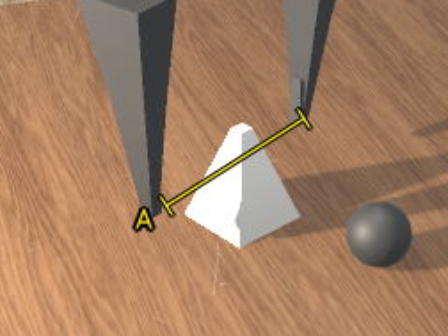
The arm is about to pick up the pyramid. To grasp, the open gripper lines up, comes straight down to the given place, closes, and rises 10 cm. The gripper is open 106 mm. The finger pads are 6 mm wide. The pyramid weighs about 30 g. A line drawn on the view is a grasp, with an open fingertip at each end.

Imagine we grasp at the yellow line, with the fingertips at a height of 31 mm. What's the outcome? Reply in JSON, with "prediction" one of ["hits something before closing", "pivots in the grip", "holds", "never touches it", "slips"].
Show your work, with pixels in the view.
Open fingertips: [166, 205] and [303, 118]
Way in: clear.
The fingers overlap it by 19 mm from their tips.
Width at the pads: 20 mm
Once gripped, the pads press on it about 20° from head-on.
Weight: about 30 g
Center of mass: [242, 189], 3 mm horizontally from the middle of where it's gripped
The pads can hold that.
Answer: {"prediction": "holds"}
